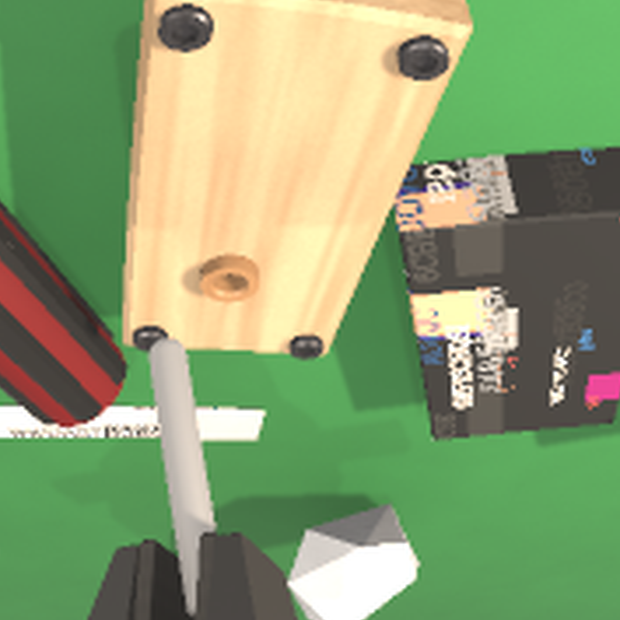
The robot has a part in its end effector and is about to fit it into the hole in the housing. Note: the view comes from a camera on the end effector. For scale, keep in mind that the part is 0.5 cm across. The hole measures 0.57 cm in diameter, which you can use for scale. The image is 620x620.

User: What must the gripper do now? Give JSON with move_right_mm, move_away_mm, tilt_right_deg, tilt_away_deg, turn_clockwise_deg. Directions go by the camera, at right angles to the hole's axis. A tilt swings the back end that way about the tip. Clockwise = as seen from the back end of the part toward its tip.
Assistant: {"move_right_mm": 9.7, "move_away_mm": 24.3, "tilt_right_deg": -8, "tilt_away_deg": -1, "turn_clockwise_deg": 0}
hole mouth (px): (229, 285)
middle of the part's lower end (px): (165, 340)
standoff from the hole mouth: 0.028 m
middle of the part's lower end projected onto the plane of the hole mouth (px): (171, 192)
